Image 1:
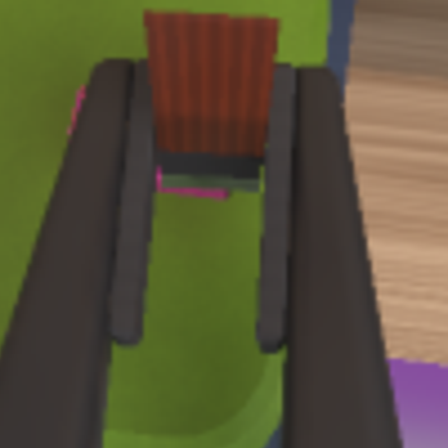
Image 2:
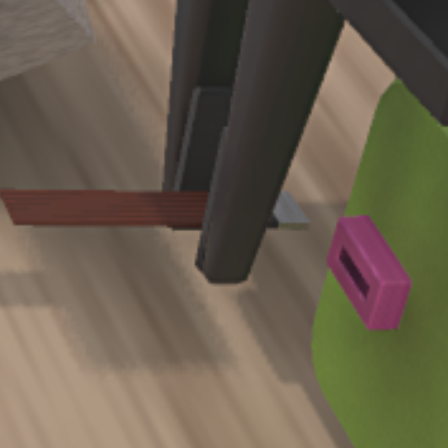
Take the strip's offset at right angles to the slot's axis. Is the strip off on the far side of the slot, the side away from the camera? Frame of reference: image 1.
No
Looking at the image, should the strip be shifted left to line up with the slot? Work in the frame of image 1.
Yes
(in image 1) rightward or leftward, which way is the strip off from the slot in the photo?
rightward
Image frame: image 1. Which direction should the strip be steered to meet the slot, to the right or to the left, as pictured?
It should be steered to the left.
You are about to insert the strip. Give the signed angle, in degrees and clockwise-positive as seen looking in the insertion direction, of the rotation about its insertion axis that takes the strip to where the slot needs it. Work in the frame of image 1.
+5°
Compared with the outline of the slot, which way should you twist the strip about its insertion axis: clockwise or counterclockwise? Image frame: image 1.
Twist it clockwise.
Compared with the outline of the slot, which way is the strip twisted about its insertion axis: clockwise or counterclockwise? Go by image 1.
It's twisted counterclockwise.
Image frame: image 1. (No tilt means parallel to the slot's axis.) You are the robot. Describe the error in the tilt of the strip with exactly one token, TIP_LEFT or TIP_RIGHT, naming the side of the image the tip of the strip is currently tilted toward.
TIP_LEFT
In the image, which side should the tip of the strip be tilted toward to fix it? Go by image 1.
Right
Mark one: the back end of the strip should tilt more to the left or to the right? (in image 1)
left
